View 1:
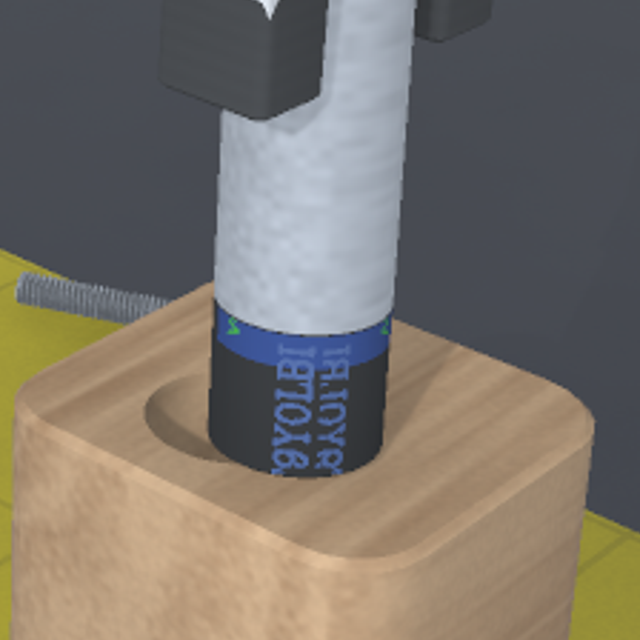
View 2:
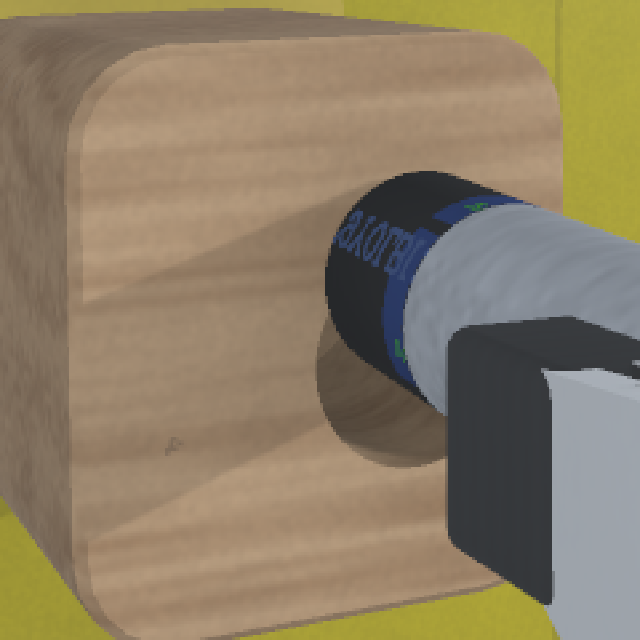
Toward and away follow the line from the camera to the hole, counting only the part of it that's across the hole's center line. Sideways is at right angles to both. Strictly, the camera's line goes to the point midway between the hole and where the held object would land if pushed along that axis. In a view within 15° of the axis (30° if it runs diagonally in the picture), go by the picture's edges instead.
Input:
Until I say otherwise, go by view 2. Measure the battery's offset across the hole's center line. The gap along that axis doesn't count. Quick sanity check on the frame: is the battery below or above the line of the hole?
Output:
Above
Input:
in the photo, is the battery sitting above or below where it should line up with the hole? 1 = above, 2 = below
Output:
1
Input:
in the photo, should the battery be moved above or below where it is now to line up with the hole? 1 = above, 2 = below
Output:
2
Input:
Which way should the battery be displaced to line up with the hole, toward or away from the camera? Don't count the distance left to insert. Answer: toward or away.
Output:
away
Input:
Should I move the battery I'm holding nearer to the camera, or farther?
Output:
I should move it farther.
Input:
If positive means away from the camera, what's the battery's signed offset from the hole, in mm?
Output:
-2.8 mm
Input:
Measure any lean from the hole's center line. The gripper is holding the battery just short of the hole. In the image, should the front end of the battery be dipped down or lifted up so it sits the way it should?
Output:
down
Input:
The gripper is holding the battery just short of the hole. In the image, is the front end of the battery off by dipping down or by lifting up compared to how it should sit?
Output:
up
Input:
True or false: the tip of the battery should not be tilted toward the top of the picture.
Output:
True
